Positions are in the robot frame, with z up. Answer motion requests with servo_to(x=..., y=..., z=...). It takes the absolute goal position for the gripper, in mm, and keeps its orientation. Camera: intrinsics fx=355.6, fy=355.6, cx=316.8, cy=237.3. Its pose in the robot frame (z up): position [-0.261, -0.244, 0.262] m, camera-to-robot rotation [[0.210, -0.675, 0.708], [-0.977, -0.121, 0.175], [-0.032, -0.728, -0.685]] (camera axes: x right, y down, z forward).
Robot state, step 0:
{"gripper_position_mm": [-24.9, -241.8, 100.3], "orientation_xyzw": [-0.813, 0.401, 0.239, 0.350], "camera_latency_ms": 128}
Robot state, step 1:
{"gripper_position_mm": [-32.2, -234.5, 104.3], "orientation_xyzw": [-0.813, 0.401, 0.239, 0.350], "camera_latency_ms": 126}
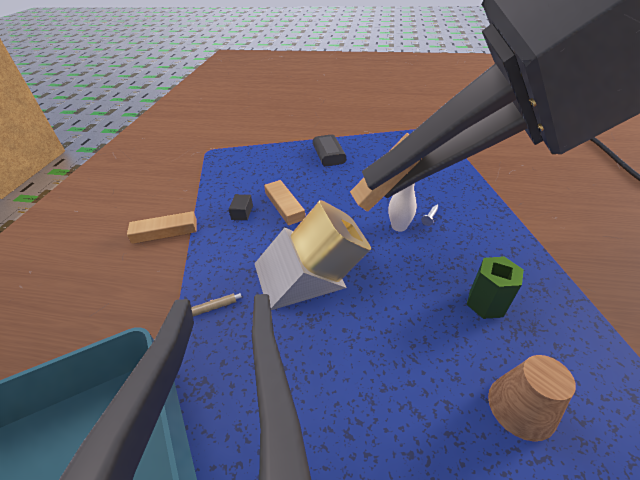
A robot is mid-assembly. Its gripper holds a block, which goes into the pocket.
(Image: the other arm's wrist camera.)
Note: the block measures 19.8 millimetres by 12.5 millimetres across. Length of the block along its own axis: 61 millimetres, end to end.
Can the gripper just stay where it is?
servo_to(x=-32.2, y=-234.5, z=104.3)
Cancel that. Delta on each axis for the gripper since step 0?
[-7.3, 7.3, 4.0]
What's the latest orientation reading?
[-0.813, 0.401, 0.239, 0.350]
